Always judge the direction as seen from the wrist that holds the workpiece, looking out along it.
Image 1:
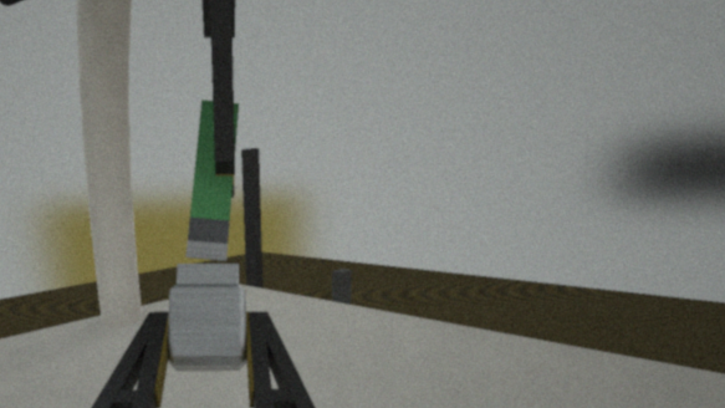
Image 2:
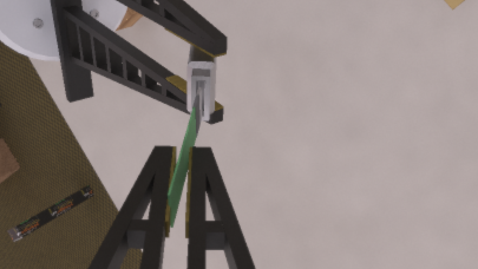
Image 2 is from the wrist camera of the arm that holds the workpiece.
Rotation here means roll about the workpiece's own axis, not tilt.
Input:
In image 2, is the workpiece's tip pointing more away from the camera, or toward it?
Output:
away
